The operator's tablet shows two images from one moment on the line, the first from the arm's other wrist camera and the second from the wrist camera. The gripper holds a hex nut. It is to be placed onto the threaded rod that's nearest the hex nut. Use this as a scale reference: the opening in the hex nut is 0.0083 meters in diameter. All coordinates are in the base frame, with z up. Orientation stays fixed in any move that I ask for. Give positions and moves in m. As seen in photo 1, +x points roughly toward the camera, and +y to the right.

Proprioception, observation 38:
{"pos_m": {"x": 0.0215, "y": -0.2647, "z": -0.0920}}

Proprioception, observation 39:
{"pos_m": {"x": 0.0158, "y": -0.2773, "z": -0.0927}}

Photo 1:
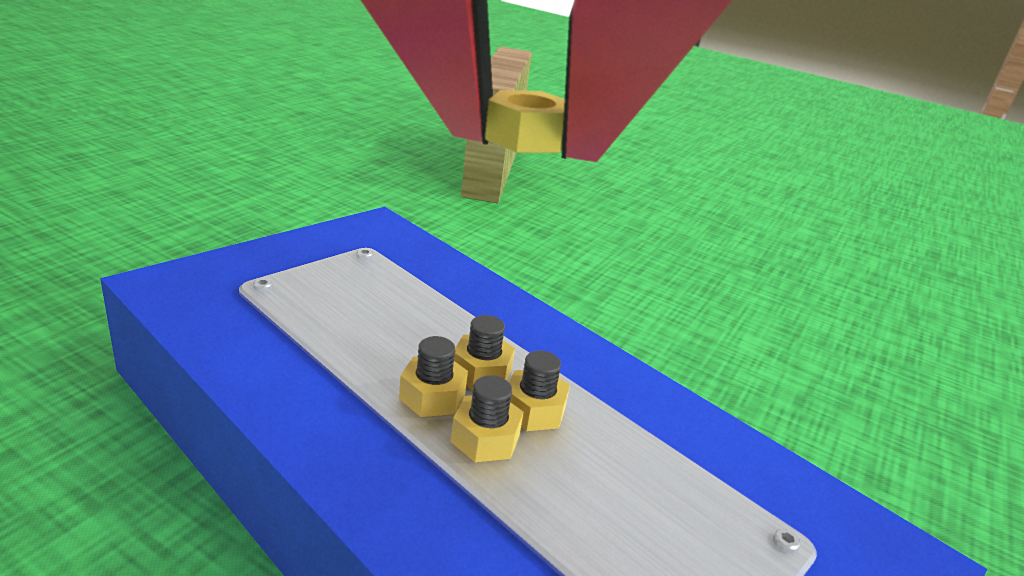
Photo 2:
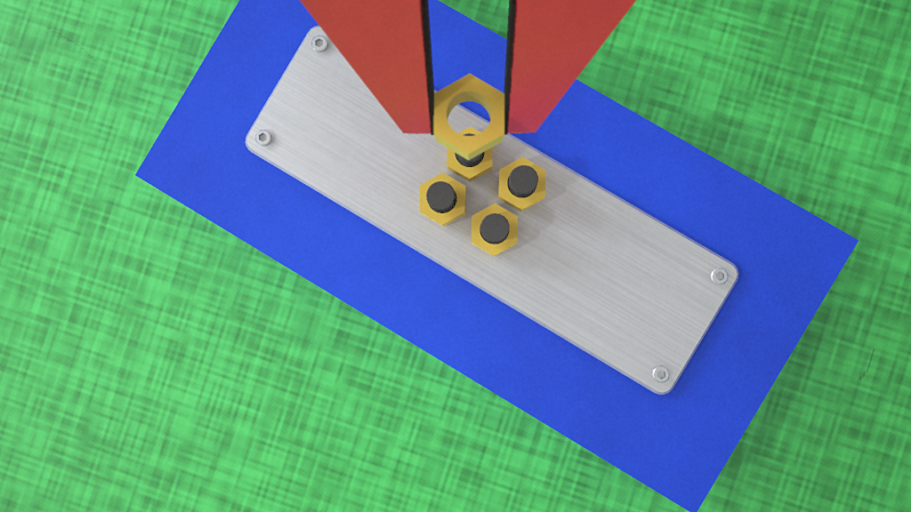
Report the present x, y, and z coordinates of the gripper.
{"x": 0.0158, "y": -0.2773, "z": -0.0927}

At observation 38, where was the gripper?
{"x": 0.0215, "y": -0.2647, "z": -0.0920}

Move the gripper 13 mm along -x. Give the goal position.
{"x": 0.0028, "y": -0.2773, "z": -0.0927}

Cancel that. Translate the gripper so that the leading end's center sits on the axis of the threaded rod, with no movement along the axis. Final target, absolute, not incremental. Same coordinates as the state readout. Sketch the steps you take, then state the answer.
Now at {"x": 0.0158, "y": -0.2773, "z": -0.0927}
Move by {"x": 0.0051, "y": 0.0004, "z": 0.0000}
x: 0.0158 + 0.0051 = 0.0209
y: -0.2773 + 0.0004 = -0.2769
z: -0.0927 + 0.0000 = -0.0927
Answer: {"x": 0.0209, "y": -0.2769, "z": -0.0927}
